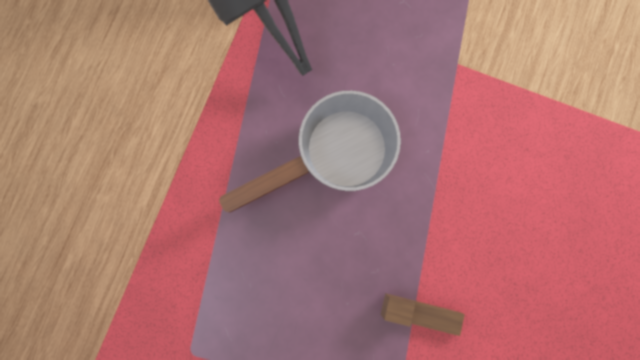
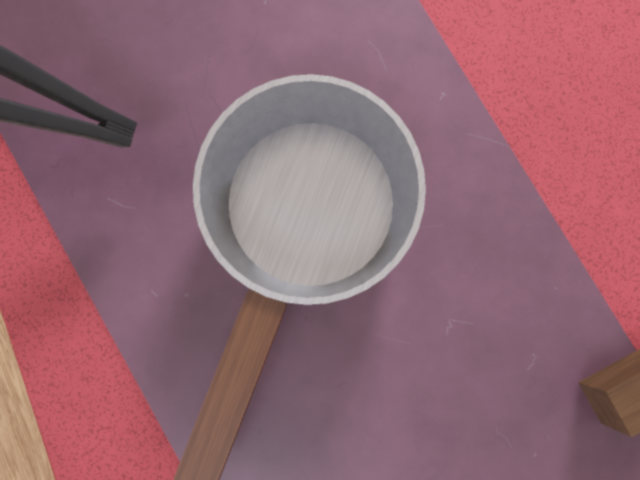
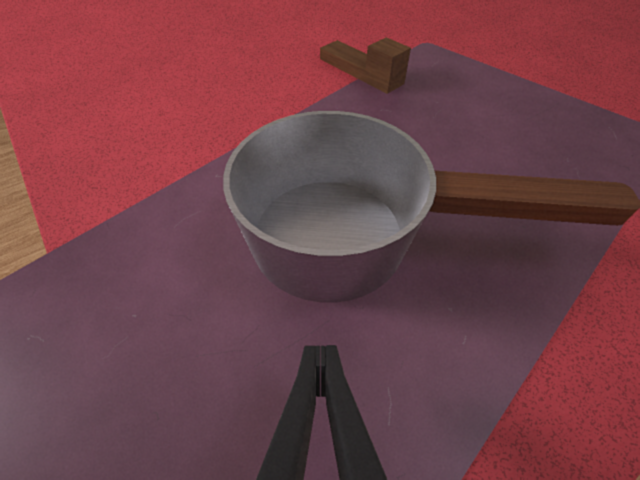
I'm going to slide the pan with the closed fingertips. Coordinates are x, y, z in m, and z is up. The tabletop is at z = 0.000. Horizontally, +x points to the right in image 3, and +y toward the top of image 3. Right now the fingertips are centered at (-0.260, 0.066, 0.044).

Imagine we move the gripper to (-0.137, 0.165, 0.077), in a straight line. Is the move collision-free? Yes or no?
Yes

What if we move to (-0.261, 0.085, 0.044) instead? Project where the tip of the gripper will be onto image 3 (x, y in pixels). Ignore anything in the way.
(317, 321)
